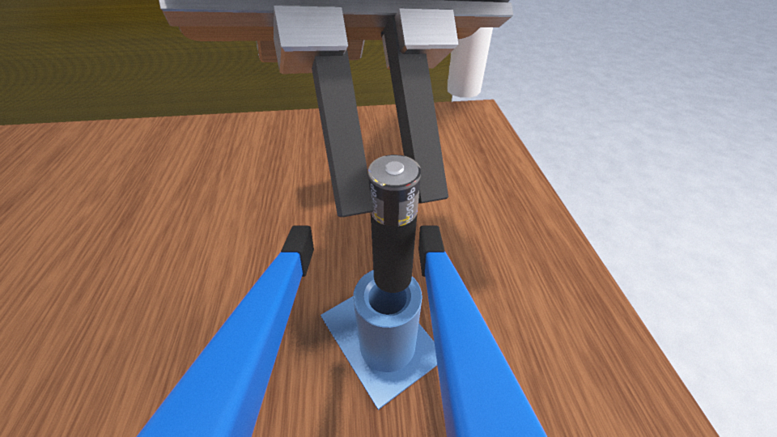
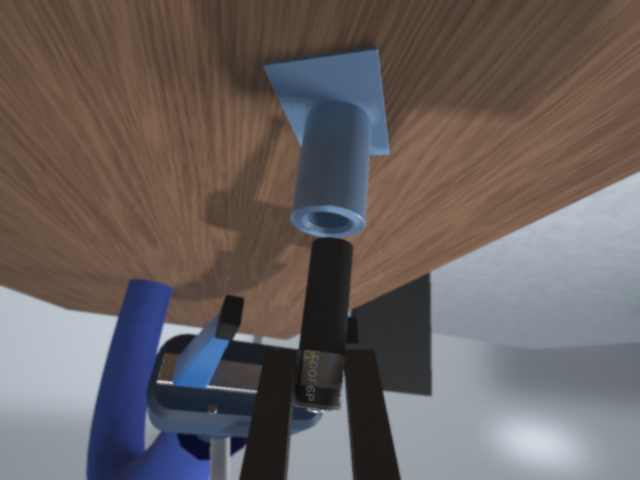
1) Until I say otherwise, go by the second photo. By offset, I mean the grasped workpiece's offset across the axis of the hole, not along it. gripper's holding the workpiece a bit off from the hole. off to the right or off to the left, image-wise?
to the right
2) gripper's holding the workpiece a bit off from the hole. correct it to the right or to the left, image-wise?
to the left
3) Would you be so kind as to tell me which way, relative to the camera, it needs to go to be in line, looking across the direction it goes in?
Away from the camera
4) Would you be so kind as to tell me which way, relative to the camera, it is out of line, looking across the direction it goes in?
Toward the camera
